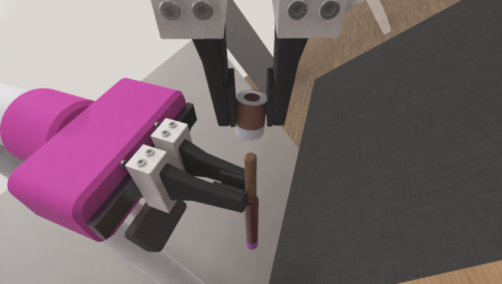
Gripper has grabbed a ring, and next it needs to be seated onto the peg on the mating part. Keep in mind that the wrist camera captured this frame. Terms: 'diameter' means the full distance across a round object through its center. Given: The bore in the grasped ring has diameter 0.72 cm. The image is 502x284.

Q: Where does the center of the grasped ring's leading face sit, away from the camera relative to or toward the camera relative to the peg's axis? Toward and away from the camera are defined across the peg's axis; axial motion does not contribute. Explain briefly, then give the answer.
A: Leading end at (249, 131), peg at (250, 156)
Gap along the axis ≈ 16.1 mm
Pushed straight on, it lands at (249, 153)
Its miss has a component of 2.8 px away from the camera
Scale that way ≈ 1.52 px/mm
Offset = 2.8 / 1.52 = 1.8 mm
Final answer: Away
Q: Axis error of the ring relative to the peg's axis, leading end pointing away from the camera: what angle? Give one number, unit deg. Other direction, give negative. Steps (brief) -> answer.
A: If it were straight, the ring would be seen about 44° from end-on
It's seen about 53° from end-on
Its rear end leans 53 - 44 = 9° away from the camera, so its leading end points toward the camera
Final answer: -9
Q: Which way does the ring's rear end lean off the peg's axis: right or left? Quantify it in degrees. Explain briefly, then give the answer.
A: Leading end at (249, 131)
10 mm back along its center line: (250, 114)
If it were straight, that would be at (249, 116)
The difference has a component of 1.7 px right
At about 2.23 px/mm, that's 1.7 / 2.23 = 0.8 mm
Its rear end leans asin(0.8 / 10) = 5° that way, so its leading end points left
Final answer: Right, 5°
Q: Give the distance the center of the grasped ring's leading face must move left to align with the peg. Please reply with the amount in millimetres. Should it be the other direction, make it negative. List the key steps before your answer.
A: Leading end at (249, 131), peg at (250, 156)
Gap along the axis ≈ 16.1 mm
Pushed straight on, it lands at (249, 153)
Its miss has a component of 0.5 px left
Scale that way ≈ 1.95 px/mm
Offset = 0.5 / 1.95 = 0.3 mm
Final answer: -0.3
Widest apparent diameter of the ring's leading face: 29 px
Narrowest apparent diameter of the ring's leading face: 17 px
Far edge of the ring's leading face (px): (249, 123)
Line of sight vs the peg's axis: 39°
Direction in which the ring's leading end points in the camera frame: [-0.07, 0.78, 0.63]
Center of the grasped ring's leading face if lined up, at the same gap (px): (250, 134)
